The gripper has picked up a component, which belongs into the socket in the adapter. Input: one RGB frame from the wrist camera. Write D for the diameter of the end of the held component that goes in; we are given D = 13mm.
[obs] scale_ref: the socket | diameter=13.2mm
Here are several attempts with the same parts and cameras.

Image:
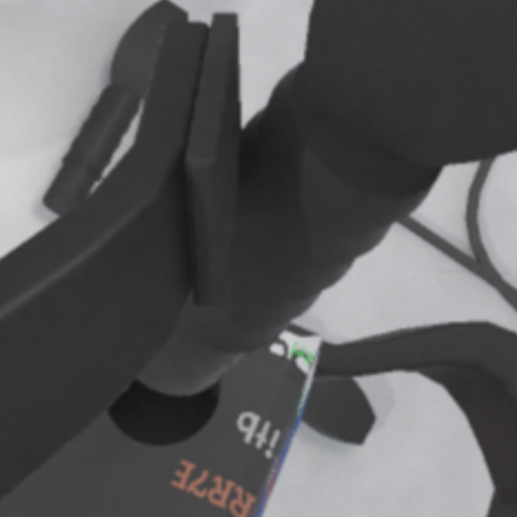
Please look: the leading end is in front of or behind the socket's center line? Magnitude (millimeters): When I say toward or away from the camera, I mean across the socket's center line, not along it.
Behind, 1.0 mm

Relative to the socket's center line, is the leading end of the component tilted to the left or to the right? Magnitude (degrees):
Left, 19 degrees

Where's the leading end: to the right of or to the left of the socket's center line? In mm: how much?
Right, 1.1 mm
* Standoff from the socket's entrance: 11.9 mm

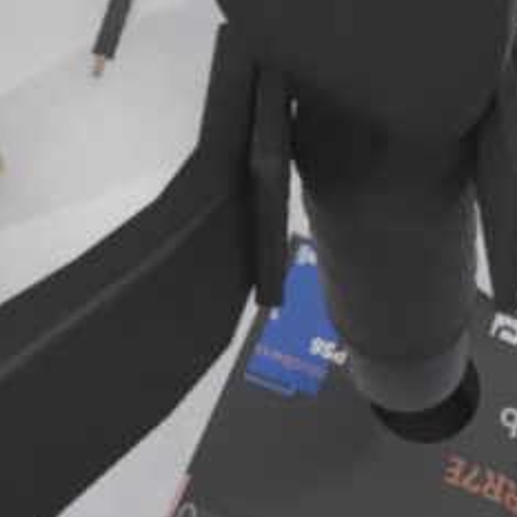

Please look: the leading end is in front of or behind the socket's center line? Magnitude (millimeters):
In front, 1.2 mm

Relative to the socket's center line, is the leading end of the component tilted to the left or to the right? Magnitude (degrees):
Right, 6 degrees

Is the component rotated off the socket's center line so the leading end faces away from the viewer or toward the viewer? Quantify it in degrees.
0 degrees

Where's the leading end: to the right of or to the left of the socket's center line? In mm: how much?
Left, 2.4 mm
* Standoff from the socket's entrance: 11.3 mm

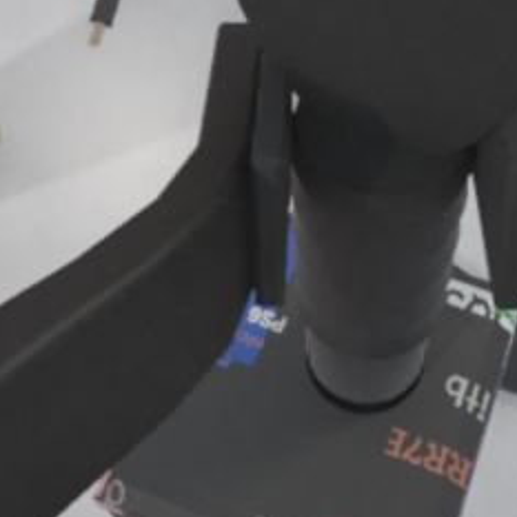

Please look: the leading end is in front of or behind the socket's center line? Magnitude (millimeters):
Behind, 0.1 mm

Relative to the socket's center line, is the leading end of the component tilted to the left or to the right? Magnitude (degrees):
Left, 2 degrees

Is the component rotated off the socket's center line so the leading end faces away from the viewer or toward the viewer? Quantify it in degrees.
Toward, 2 degrees

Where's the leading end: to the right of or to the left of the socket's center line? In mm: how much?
Right, 0.1 mm
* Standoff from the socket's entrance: 2.3 mm

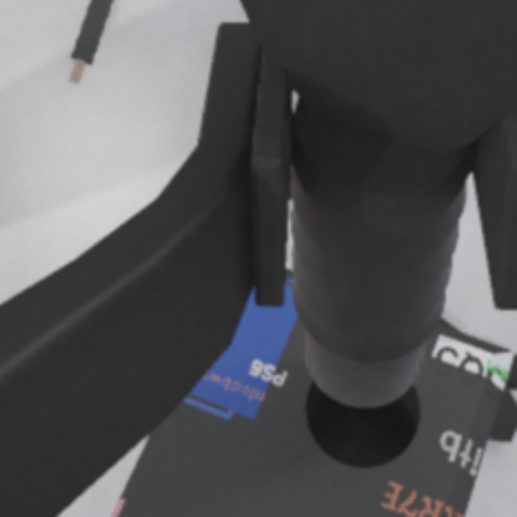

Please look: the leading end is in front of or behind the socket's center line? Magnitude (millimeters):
Behind, 2.5 mm

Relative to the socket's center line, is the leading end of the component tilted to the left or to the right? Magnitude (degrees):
0 degrees

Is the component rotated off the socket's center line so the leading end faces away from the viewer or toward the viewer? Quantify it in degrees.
Toward, 1 degree

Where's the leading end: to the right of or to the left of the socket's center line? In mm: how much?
Left, 0.5 mm
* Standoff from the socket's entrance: 11.2 mm

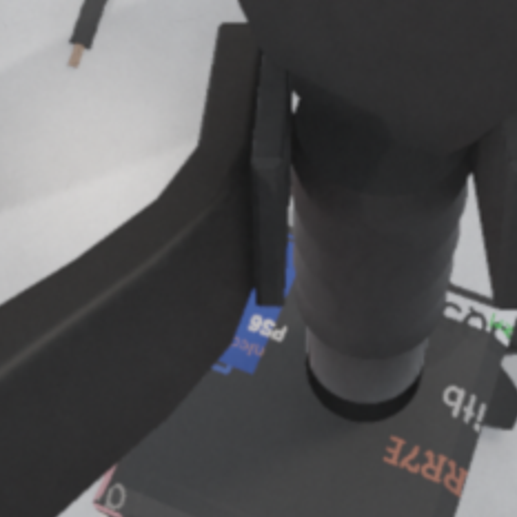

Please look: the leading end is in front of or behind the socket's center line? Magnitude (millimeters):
0.0 mm

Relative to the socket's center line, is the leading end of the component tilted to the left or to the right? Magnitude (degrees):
0 degrees

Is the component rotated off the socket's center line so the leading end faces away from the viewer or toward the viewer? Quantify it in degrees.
0 degrees

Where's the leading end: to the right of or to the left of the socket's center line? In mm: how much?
0.0 mm
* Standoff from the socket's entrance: 5.2 mm
